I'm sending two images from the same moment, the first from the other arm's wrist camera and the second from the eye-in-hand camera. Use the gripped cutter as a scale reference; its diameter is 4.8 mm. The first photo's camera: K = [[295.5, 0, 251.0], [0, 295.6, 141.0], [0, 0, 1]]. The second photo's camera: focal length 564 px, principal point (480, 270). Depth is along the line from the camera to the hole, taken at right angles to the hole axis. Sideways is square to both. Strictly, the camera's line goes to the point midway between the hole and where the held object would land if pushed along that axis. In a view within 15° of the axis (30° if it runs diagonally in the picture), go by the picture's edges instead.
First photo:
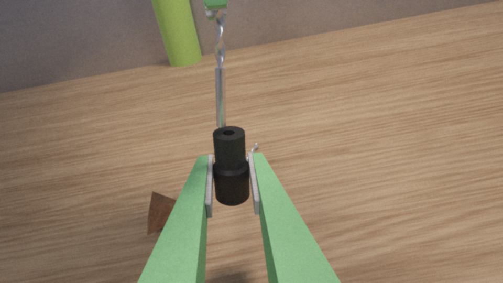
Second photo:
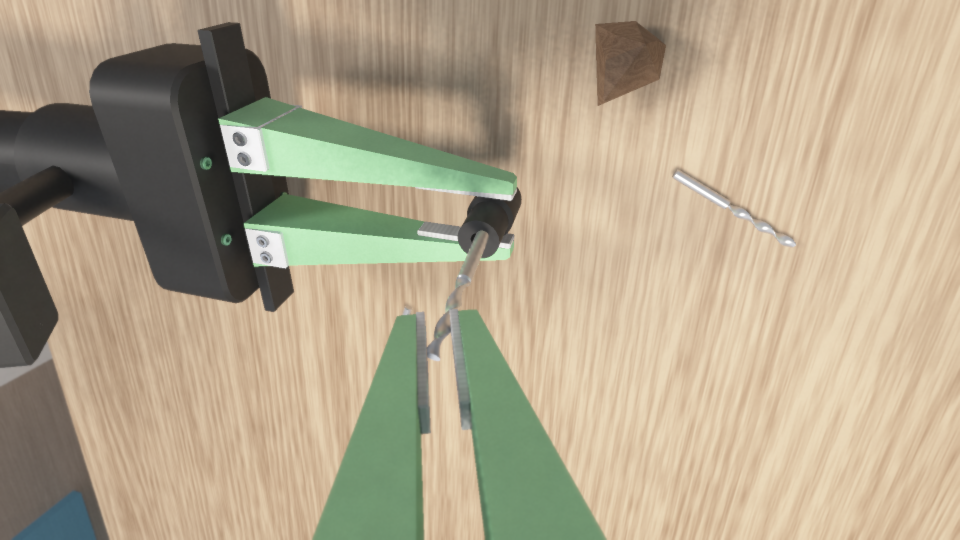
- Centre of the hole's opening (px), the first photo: (228, 132)
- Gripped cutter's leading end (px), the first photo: (221, 126)
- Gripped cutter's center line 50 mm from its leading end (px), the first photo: (219, 13)
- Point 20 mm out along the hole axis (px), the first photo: (226, 92)
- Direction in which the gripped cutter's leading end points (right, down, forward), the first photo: [-0.03, 0.89, 0.45]
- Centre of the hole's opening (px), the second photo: (478, 240)
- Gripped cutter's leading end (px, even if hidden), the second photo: (482, 235)
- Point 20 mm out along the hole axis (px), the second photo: (463, 268)
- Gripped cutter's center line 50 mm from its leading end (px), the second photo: (445, 325)
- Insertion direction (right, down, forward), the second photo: [0.24, -0.51, 0.83]
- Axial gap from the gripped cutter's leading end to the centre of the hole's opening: 2.5 mm
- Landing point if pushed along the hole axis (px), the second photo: (484, 232)
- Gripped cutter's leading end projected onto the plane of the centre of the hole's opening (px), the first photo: (221, 131)
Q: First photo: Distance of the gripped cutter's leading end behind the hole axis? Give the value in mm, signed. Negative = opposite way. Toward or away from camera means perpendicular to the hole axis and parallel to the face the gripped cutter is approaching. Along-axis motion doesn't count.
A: 2.2
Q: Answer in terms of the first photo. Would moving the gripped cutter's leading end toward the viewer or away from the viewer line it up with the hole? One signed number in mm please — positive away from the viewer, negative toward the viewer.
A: -2.2
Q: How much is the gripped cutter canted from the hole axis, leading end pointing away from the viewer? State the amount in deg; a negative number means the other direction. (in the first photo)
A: -1
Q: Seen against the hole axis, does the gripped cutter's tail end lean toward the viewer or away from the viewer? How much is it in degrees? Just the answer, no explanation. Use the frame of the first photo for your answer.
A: Away, 1°
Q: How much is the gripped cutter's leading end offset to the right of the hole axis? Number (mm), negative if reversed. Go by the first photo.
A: -3.3
